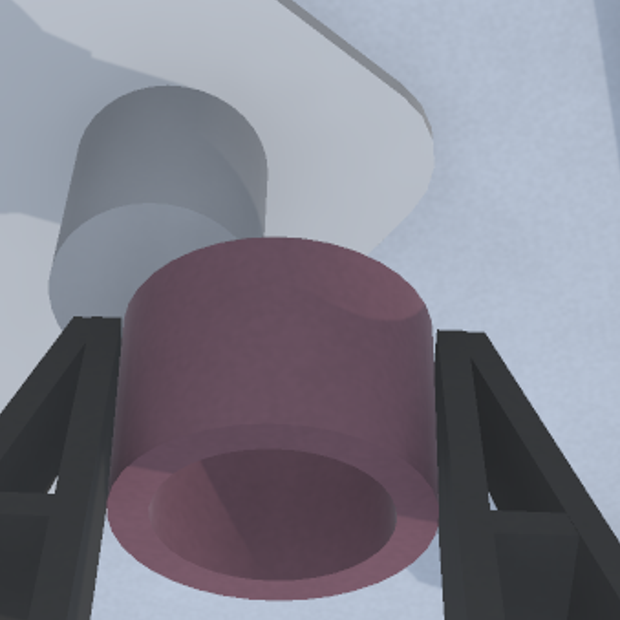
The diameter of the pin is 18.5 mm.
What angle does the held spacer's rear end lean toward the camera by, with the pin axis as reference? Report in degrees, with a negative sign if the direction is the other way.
-17.9

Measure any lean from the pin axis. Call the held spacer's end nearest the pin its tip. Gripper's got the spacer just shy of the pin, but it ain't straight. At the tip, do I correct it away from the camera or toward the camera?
Away

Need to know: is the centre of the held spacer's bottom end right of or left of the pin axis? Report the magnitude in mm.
10.8 mm right

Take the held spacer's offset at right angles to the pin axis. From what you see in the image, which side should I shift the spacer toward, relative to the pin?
The left

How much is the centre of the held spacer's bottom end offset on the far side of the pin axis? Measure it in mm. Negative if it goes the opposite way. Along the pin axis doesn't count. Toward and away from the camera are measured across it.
0.2
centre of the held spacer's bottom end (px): x=278, y=334
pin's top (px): x=154, y=294
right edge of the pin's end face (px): x=260, y=303
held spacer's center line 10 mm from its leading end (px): x=275, y=431
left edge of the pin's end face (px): x=48, y=285
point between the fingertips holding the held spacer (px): x=277, y=362
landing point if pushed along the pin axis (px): x=279, y=307
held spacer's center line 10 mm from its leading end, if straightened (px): x=275, y=404
